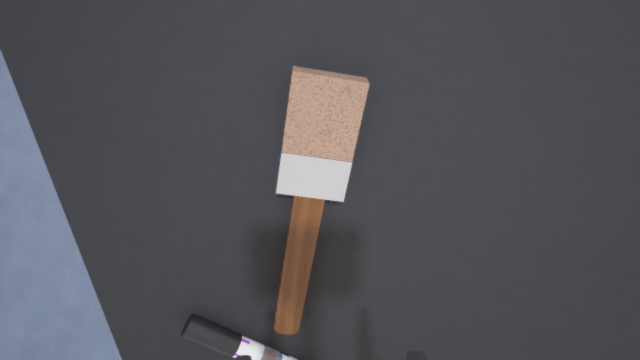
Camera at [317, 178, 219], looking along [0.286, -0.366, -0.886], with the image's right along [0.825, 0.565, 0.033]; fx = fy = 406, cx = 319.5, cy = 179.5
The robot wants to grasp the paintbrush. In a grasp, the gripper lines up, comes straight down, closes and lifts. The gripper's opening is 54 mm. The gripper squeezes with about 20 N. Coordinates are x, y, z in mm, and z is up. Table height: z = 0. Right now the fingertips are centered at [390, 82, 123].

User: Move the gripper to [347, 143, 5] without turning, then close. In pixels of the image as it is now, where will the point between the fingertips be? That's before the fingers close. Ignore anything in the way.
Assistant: [316, 67]

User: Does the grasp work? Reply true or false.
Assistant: false
